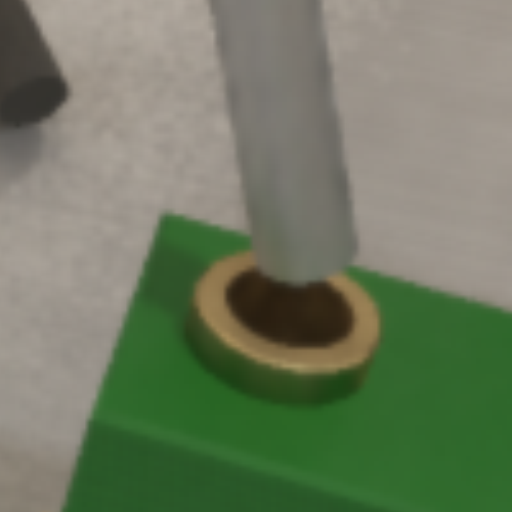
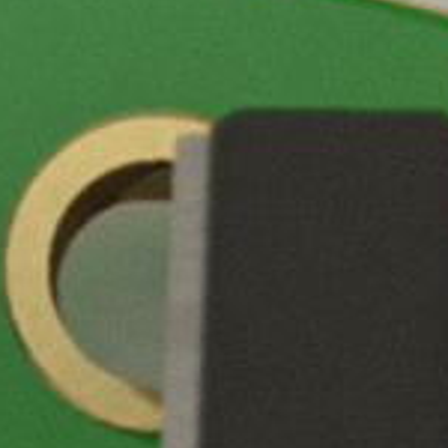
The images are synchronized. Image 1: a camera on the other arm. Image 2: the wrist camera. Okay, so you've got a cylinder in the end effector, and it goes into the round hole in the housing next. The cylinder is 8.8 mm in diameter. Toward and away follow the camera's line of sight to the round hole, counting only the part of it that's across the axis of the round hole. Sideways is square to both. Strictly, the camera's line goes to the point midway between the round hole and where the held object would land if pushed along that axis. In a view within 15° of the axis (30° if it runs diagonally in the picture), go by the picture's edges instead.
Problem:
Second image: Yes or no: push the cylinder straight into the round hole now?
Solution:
No. Tilt the cylinder's back end 22 deg left, pivoting on its tip. Then guide it straight in.
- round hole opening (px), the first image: (290, 306)
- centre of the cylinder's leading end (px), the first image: (306, 251)
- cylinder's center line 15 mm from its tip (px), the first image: (283, 112)
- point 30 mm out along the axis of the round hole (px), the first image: (385, 28)
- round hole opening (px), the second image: (158, 271)
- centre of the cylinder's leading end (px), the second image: (146, 292)
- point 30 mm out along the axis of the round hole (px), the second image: (76, 291)
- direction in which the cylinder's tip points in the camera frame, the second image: [-0.35, -0.13, 0.93]
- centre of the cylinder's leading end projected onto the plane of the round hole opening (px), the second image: (158, 288)
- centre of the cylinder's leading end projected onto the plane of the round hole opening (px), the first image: (289, 300)
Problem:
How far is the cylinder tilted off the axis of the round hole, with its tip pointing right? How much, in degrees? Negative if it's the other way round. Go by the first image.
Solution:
21
